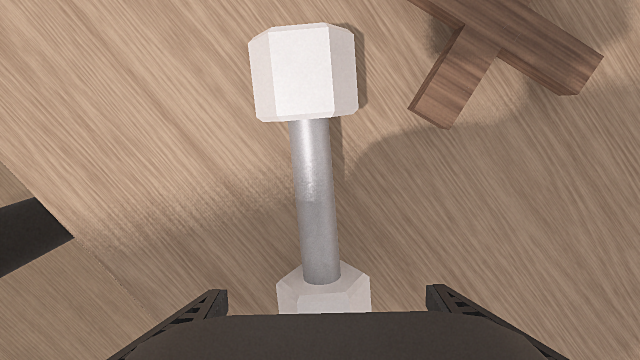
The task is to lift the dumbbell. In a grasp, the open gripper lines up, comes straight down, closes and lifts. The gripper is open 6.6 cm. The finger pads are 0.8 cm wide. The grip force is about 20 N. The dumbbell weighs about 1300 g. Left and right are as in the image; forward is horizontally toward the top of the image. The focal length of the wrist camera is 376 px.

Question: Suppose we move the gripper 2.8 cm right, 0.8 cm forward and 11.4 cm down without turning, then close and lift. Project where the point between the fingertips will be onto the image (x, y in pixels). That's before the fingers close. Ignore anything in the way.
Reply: (368, 195)

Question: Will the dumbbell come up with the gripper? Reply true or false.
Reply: false

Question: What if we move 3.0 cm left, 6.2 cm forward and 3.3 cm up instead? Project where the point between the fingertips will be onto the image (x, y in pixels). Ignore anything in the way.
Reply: (194, 111)

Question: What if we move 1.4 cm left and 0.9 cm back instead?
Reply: (286, 322)
